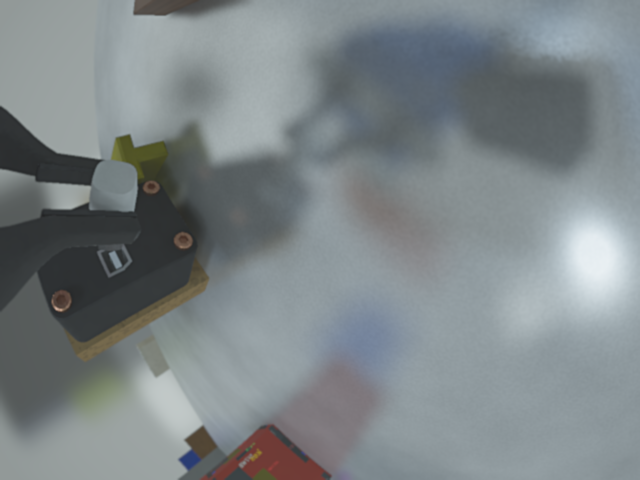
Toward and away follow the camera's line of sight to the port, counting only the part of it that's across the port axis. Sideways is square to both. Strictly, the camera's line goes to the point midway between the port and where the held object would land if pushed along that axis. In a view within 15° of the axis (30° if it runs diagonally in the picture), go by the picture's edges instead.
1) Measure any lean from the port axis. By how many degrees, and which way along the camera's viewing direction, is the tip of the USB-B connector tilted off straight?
7° away from the camera

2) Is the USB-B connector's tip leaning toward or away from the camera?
It's leaning away from the camera.

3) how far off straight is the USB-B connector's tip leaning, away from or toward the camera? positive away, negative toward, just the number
+7°

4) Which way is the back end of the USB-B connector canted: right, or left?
It's canted right.

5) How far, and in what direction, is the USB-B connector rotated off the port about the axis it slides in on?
32 degrees clockwise
